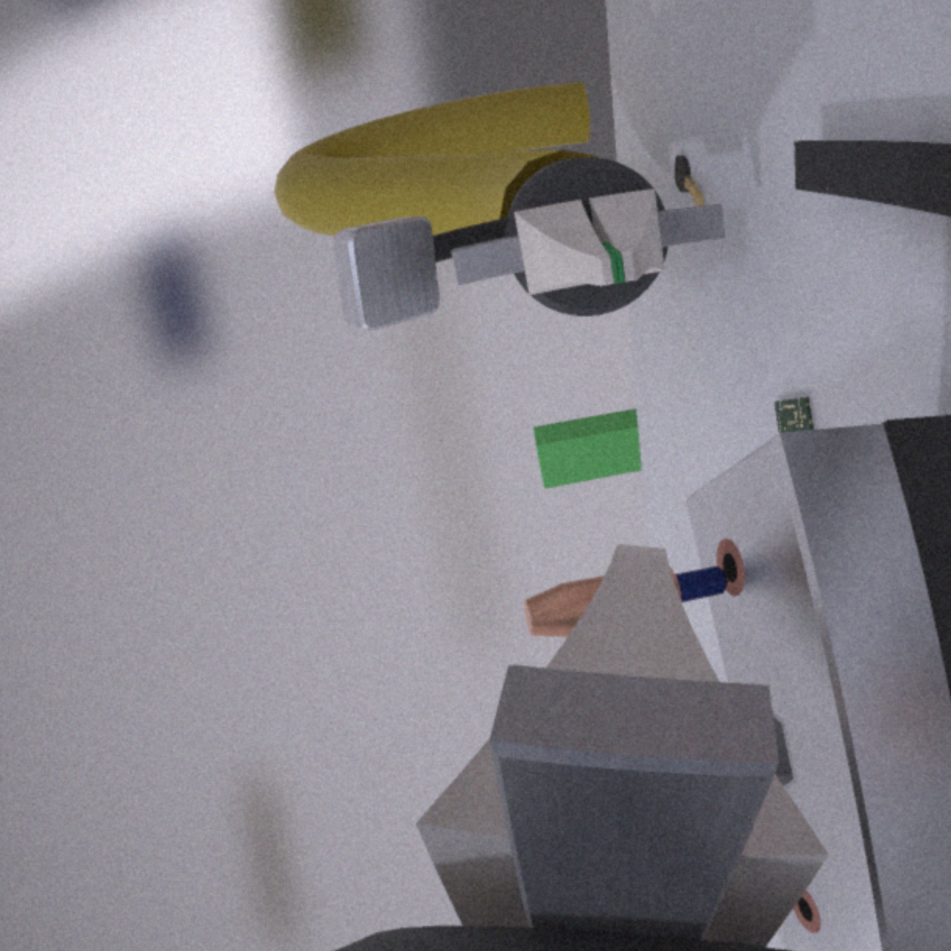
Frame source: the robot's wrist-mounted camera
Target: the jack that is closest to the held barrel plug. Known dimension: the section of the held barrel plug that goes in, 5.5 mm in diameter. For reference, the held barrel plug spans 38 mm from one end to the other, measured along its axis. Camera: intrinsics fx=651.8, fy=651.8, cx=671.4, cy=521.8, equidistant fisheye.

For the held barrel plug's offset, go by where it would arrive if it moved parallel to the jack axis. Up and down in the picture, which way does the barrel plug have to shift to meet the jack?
Up

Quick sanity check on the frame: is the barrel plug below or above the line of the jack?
Below

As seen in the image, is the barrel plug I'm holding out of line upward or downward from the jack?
downward

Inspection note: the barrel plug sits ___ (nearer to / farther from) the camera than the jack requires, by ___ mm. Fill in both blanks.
Farther from, 1.5 mm

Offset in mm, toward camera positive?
-1.5 mm
